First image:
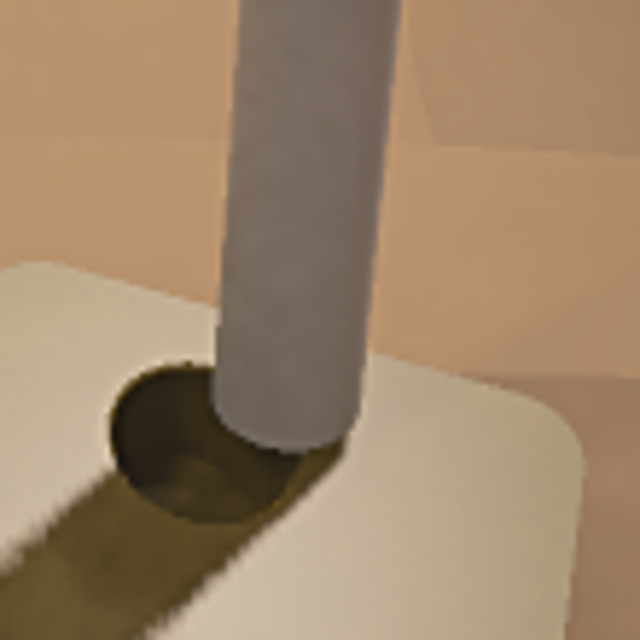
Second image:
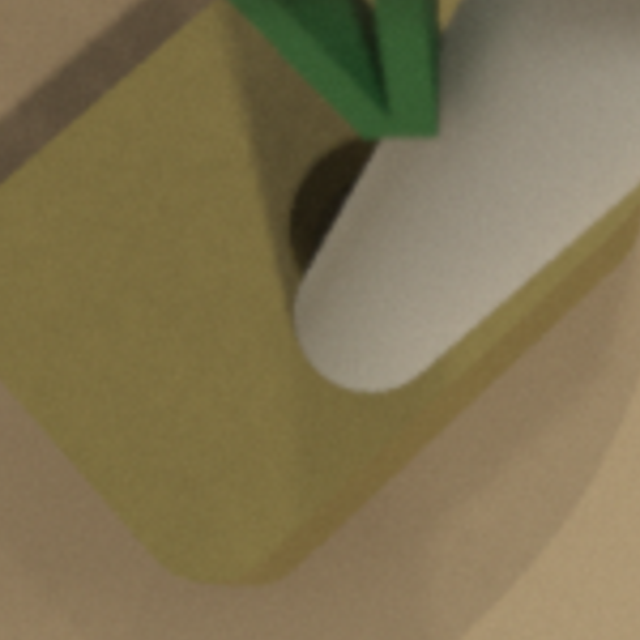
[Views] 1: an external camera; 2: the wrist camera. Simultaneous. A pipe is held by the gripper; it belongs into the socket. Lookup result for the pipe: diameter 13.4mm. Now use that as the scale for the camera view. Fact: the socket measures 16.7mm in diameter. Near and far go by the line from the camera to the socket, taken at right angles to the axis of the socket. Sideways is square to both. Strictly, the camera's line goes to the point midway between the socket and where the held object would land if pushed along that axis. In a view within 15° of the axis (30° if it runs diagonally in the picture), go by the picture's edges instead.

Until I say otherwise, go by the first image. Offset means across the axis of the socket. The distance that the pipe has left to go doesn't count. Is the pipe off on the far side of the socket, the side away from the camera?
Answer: Yes
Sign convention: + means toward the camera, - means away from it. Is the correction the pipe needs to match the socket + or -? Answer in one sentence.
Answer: The correction is +.
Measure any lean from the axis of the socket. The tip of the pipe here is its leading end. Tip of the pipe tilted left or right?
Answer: Right
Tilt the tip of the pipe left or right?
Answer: Left
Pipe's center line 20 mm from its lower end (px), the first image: x=300, y=231
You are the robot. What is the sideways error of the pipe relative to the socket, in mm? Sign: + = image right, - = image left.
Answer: +6 mm
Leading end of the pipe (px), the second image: x=370, y=315
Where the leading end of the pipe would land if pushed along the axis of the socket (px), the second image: x=372, y=318
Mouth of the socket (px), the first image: x=203, y=442
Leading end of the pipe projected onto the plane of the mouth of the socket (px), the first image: x=282, y=408
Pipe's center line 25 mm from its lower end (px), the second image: x=413, y=263
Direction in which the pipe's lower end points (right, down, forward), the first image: [0.04, 0.80, 0.59]
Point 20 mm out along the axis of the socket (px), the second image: x=354, y=174
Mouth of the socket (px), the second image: x=380, y=222
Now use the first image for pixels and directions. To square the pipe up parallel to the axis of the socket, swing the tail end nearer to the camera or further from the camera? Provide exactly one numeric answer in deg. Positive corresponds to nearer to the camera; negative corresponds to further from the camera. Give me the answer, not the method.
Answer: 7.6
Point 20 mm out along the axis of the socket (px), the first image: x=251, y=311
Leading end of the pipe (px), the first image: x=286, y=397
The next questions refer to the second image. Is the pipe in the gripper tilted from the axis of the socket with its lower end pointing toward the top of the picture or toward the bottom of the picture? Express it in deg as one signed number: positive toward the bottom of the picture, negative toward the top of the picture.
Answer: 0.9
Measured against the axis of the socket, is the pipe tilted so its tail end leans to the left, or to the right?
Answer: Right
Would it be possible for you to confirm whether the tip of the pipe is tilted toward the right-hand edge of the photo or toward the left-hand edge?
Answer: It is tilted toward the left-hand edge.
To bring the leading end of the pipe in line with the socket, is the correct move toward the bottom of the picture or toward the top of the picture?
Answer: Up
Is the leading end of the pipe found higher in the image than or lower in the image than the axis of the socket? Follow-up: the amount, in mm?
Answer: Lower, 9 mm
